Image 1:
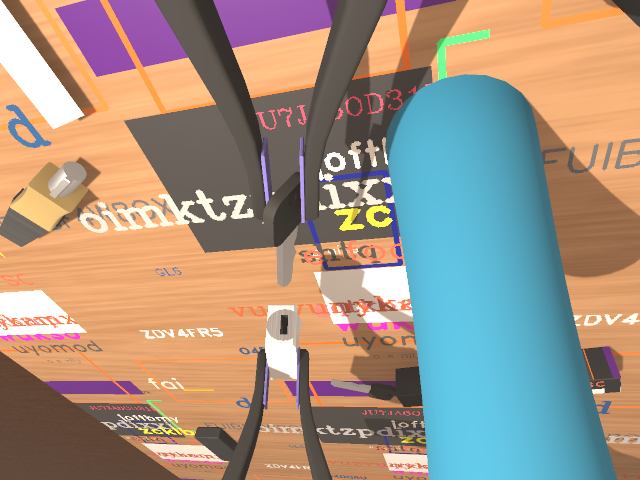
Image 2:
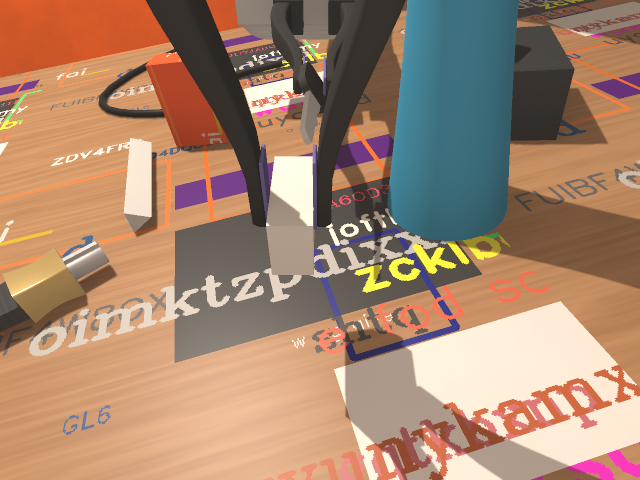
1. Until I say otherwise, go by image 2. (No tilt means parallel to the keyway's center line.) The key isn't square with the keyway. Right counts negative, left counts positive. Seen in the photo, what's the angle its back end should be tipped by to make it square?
3°
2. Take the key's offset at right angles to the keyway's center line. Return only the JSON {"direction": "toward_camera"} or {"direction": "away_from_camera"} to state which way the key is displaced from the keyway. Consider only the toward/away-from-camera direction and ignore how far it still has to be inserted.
{"direction": "away_from_camera"}
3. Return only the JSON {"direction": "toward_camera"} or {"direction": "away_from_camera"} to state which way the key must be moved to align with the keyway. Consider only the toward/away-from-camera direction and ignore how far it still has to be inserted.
{"direction": "toward_camera"}
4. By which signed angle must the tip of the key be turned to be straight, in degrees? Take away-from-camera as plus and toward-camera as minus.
-3°
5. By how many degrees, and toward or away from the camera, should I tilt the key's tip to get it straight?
3 degrees, toward the camera.
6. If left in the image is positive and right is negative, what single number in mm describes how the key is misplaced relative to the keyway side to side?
-2 mm
